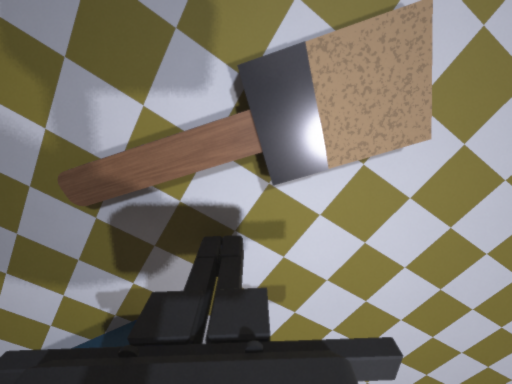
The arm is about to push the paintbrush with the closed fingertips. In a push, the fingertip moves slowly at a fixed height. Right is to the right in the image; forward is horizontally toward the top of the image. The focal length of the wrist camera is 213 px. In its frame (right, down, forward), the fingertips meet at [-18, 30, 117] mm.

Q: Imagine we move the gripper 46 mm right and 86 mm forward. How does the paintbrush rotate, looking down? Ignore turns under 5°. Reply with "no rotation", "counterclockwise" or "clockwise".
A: counterclockwise

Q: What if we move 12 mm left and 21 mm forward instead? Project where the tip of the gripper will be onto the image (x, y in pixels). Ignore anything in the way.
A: [198, 212]

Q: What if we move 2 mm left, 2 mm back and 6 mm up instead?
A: [218, 255]
